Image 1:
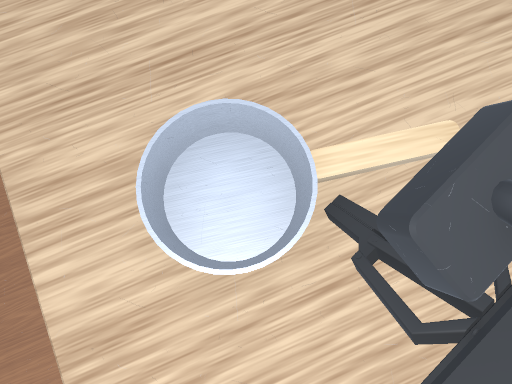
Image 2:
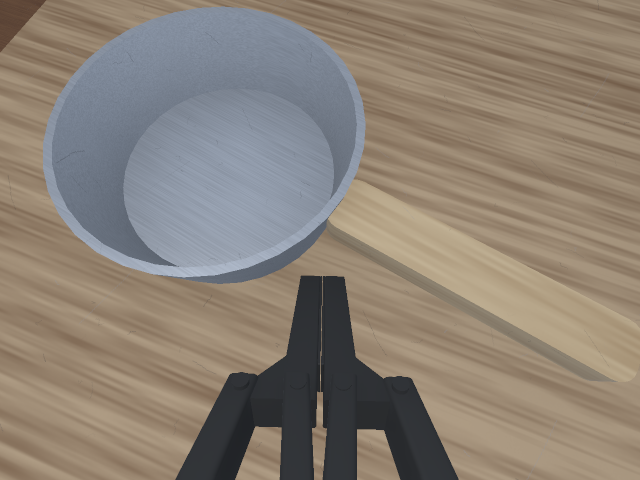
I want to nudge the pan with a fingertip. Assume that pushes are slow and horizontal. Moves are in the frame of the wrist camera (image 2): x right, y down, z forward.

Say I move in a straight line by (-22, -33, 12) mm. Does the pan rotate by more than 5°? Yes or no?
No
